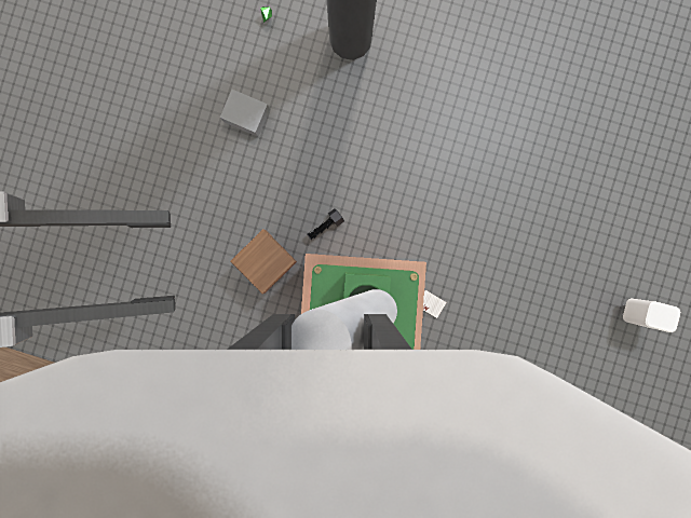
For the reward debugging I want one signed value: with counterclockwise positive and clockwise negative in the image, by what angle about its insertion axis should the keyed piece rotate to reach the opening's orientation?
-4°

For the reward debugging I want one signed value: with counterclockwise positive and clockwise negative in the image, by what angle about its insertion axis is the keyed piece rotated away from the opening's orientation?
4°

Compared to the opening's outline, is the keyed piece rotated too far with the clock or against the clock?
against

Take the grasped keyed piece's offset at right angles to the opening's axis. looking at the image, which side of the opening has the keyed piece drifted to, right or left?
right

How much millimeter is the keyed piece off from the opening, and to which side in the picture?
5.8 mm to the right

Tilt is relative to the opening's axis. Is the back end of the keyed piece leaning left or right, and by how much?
Left, 19°
